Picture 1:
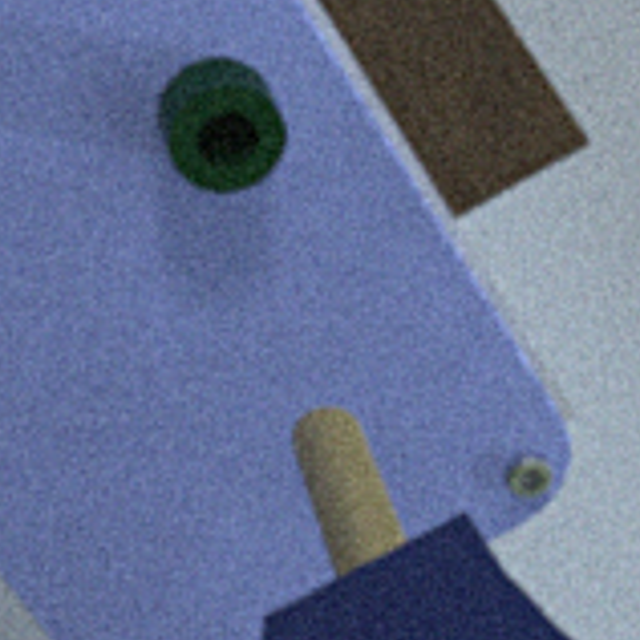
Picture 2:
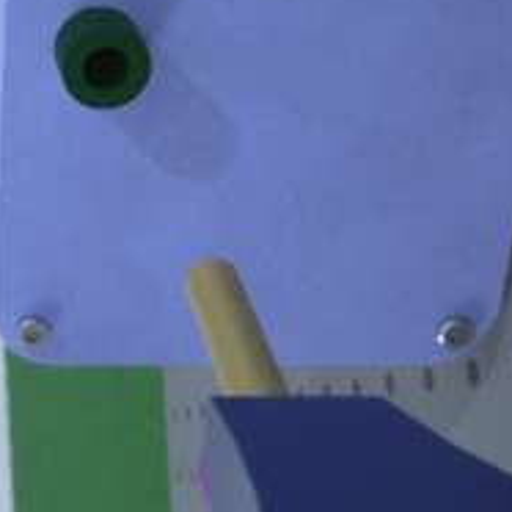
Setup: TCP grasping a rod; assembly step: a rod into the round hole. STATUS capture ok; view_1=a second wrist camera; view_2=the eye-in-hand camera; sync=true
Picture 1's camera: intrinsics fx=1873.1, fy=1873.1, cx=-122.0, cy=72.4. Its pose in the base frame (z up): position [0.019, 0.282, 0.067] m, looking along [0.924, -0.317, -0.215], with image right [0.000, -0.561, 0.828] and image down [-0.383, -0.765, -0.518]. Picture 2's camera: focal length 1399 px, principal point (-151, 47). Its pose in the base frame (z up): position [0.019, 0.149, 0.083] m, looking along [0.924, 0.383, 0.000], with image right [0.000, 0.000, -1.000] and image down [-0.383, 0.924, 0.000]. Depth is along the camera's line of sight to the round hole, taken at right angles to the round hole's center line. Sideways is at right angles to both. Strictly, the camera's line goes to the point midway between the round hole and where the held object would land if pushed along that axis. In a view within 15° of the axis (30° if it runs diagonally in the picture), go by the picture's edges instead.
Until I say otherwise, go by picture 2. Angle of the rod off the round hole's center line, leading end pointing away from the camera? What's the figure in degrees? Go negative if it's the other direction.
-2.8
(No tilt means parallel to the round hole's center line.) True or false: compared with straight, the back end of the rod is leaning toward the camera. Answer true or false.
false
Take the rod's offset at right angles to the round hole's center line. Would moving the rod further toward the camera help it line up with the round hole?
Yes
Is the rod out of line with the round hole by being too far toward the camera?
No
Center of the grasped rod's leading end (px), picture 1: (325, 435)
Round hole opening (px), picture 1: (227, 140)
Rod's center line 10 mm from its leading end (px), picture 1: (359, 525)
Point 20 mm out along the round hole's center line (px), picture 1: (273, 252)
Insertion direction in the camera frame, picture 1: [0.00, -0.38, 0.92]
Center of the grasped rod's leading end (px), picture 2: (210, 279)
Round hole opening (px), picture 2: (106, 68)
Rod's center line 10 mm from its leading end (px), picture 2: (241, 355)
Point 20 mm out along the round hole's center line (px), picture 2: (141, 150)
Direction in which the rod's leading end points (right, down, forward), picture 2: [0.00, -0.43, 0.90]
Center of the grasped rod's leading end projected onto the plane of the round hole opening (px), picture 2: (118, 70)
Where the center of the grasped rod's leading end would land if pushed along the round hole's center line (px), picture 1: (212, 146)
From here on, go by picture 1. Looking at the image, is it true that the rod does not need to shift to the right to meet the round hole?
No
